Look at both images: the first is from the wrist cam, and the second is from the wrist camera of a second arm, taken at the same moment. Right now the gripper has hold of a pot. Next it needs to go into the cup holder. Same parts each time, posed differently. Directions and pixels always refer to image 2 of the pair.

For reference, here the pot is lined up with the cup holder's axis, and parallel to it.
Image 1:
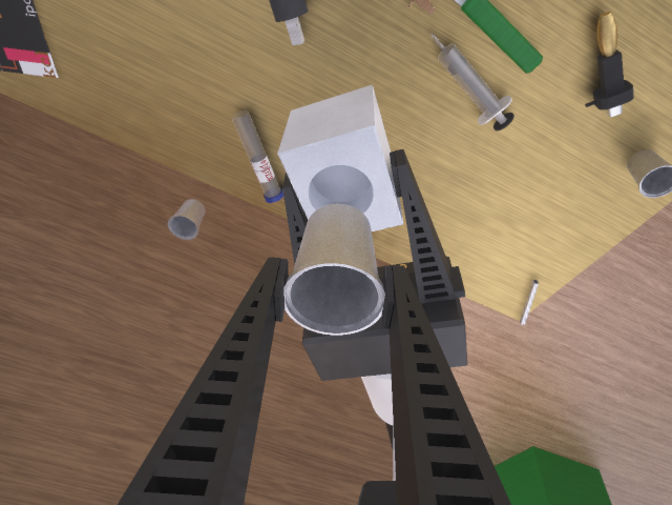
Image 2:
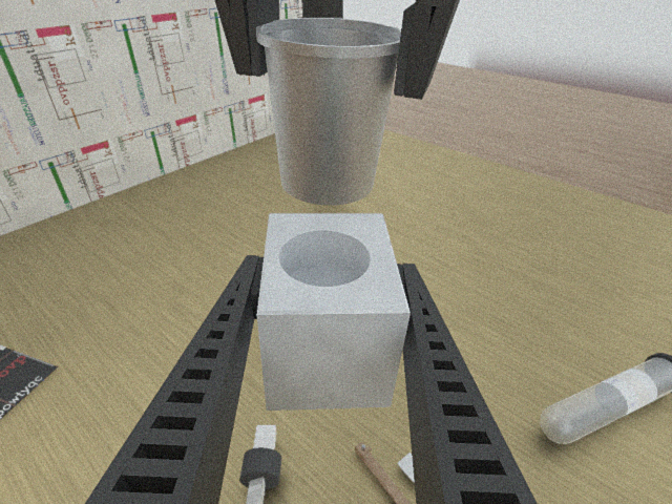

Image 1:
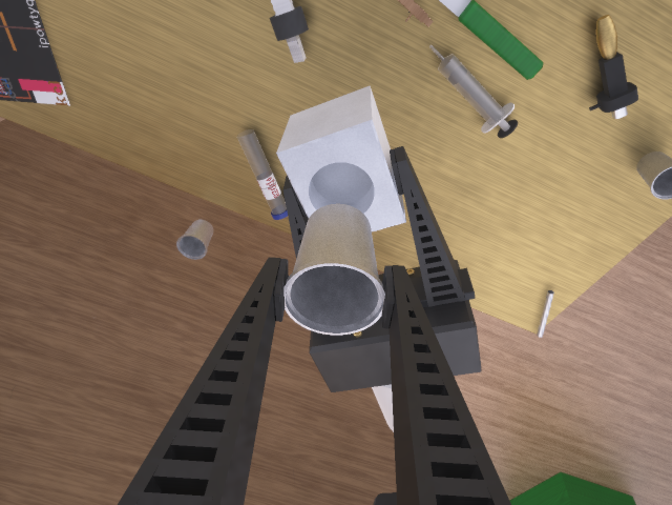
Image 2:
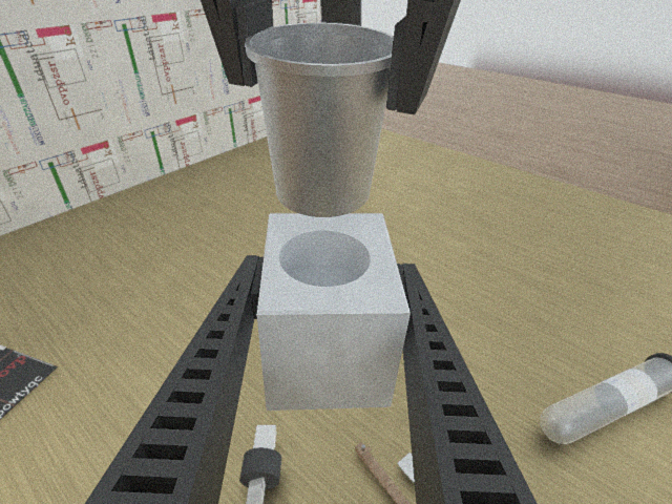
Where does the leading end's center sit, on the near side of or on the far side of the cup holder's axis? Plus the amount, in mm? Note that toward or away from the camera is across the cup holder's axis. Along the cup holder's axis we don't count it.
2.7 mm to the near side
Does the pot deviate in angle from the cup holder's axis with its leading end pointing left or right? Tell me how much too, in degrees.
0.9° right
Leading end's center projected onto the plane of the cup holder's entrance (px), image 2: (321, 261)
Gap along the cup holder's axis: 25.1 mm

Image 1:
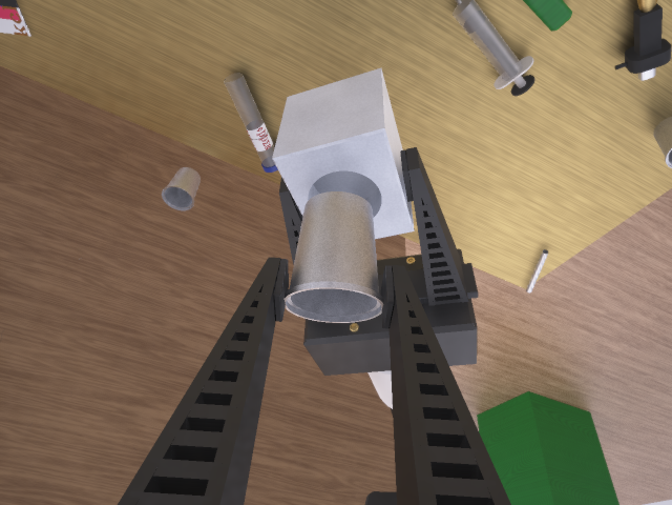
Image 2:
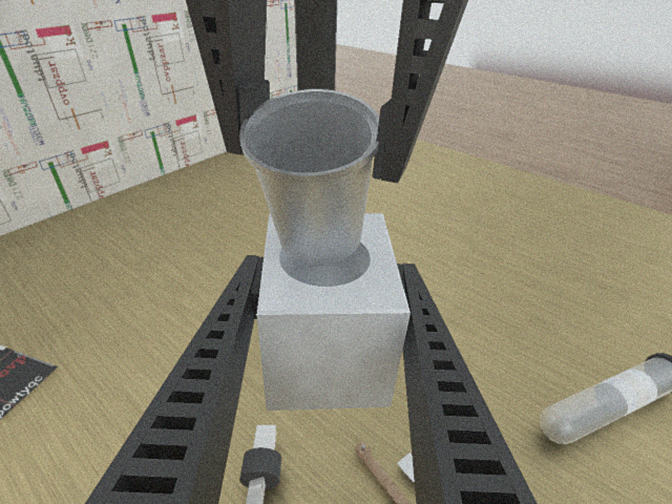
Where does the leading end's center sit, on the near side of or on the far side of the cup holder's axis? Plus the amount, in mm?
2.0 mm to the far side
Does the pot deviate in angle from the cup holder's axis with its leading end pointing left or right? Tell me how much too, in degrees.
4.2° right
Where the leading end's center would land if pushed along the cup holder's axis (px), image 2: (319, 252)
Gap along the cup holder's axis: 7.7 mm
